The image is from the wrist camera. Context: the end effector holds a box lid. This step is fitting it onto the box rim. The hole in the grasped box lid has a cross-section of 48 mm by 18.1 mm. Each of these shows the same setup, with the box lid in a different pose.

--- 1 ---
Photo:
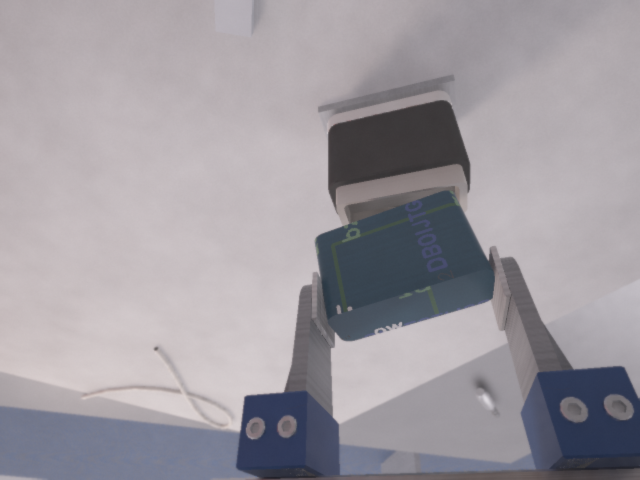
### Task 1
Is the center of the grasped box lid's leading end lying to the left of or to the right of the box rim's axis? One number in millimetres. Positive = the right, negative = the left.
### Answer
-6.3
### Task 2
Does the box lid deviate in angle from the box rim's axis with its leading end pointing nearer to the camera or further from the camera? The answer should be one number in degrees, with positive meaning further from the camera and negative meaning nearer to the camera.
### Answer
0
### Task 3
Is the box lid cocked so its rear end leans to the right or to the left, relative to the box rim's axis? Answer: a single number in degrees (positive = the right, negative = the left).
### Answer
9
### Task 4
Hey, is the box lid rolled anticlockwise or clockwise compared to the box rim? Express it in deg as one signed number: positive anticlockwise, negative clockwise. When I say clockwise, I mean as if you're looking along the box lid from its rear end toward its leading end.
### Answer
5
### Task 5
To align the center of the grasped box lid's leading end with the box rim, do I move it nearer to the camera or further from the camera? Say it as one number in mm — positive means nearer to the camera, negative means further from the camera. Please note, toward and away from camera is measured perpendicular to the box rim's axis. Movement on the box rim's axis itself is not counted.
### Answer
-2.0
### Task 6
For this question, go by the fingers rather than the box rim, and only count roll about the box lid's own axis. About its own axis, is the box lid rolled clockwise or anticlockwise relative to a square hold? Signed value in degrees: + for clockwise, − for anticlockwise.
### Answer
-5
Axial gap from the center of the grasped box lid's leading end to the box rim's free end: 10.4 mm

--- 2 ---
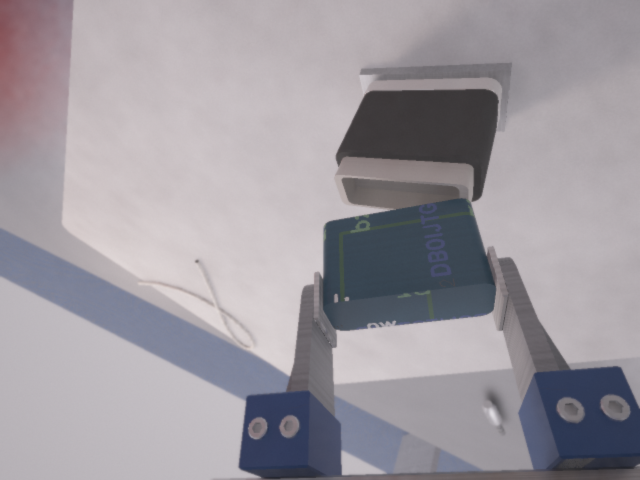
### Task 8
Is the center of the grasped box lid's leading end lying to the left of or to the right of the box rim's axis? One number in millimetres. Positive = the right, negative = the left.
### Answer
2.9
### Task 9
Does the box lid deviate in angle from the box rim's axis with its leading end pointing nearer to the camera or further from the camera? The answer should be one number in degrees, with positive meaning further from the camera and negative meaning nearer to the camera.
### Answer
7
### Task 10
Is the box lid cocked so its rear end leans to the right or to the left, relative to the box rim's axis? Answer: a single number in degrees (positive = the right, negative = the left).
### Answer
20
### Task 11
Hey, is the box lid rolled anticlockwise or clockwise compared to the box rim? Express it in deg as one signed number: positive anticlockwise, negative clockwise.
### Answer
0
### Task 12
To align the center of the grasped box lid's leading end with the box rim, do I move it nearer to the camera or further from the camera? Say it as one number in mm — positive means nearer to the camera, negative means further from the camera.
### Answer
5.7
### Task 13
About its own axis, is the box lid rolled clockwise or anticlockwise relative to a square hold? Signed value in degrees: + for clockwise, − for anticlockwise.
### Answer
0
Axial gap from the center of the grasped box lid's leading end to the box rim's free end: 9.2 mm

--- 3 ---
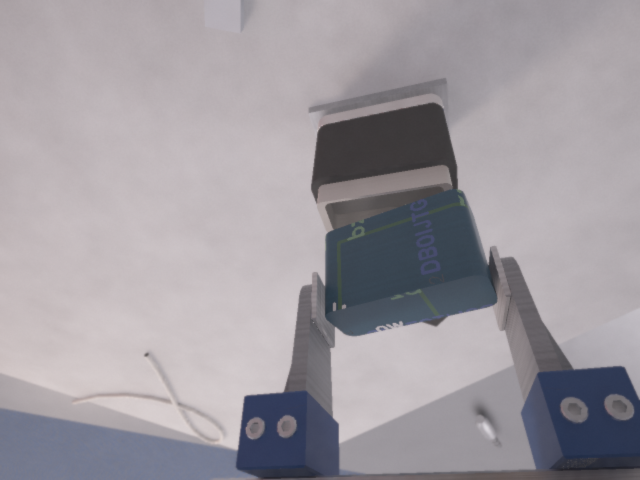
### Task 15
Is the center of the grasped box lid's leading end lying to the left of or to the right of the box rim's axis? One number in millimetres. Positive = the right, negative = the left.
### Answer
3.8
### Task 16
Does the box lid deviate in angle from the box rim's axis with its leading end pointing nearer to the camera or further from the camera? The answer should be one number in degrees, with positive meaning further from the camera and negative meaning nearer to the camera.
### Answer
-4
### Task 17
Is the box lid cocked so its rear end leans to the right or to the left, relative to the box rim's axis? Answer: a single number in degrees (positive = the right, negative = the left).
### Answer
3
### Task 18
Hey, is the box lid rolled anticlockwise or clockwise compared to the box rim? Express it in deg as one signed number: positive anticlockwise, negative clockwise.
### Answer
14
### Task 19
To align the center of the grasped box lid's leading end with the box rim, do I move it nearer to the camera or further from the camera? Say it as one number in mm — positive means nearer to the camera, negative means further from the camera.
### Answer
3.5
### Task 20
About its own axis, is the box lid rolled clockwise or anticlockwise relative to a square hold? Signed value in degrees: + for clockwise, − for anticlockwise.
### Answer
-14
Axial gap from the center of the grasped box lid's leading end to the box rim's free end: 5.6 mm

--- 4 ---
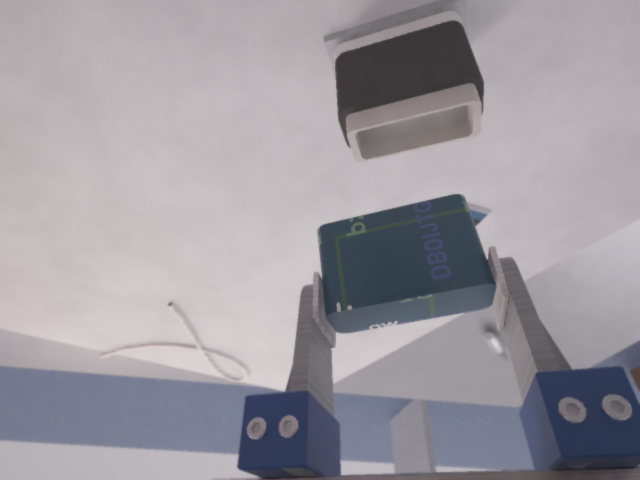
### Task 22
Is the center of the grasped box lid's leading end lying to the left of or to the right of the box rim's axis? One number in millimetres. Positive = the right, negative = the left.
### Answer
-13.0
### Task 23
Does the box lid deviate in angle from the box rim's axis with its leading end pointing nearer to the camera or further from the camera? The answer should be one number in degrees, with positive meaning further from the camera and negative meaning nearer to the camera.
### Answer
-2
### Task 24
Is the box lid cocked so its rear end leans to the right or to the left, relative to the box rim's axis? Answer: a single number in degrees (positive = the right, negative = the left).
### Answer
4
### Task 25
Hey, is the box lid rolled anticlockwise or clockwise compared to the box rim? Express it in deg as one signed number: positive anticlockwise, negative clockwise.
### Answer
-2
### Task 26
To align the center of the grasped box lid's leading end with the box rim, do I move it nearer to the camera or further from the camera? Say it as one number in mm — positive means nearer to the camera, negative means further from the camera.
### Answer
9.8
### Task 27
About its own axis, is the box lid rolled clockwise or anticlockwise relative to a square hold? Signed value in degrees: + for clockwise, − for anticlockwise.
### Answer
0
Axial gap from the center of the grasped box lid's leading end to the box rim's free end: 31.3 mm
